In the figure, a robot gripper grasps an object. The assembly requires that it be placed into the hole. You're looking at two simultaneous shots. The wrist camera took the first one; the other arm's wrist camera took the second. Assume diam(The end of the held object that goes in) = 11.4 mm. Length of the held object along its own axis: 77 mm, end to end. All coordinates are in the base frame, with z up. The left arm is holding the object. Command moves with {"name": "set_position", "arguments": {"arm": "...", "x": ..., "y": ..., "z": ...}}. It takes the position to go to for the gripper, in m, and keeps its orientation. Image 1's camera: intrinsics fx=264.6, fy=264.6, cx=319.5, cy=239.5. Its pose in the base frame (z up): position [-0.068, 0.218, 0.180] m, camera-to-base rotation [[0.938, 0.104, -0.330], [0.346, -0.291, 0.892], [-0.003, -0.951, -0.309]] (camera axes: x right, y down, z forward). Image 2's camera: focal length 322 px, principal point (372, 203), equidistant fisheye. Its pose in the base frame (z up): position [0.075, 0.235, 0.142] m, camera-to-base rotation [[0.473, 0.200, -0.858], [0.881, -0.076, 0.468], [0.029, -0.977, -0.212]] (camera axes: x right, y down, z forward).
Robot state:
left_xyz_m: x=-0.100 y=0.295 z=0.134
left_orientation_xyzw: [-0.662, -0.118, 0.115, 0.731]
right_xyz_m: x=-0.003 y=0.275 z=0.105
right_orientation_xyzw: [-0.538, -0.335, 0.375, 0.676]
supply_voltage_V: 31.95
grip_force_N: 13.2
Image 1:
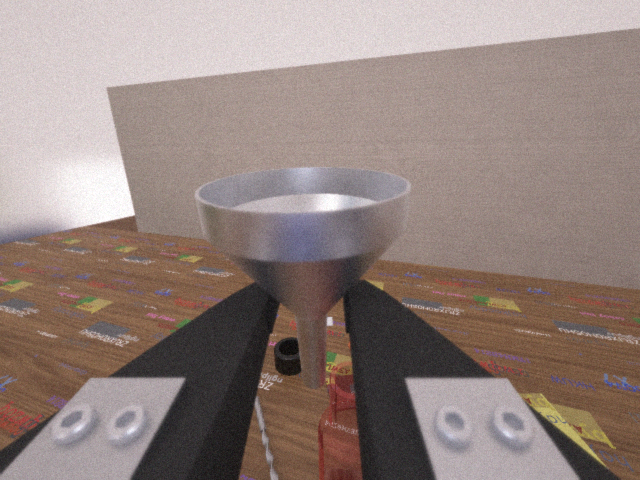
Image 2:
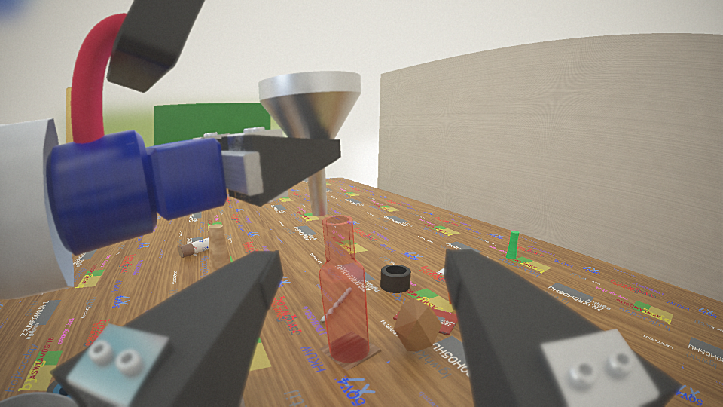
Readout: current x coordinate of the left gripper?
-0.100 m

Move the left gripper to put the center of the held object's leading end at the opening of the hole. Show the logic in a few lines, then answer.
Now at x=-0.100 y=0.295 z=0.134
Move by x=0.014 y=0.006 z=-0.001
x: -0.100 + 0.014 = -0.086
y: 0.295 + 0.006 = 0.301
z: 0.134 - 0.001 = 0.133
So: {"name": "set_position", "arguments": {"arm": "left", "x": -0.086, "y": 0.301, "z": 0.133}}

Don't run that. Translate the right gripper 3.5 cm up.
{"name": "set_position", "arguments": {"arm": "right", "x": -0.003, "y": 0.275, "z": 0.140}}
